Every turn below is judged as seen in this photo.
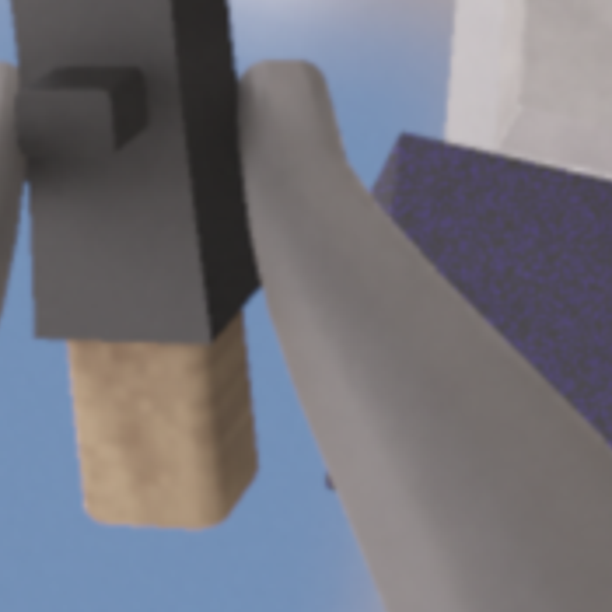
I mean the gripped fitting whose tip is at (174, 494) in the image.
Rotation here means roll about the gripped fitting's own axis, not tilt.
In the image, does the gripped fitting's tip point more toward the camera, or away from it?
Away
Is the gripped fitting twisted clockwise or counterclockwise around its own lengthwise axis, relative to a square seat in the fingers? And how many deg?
Clockwise, 21°
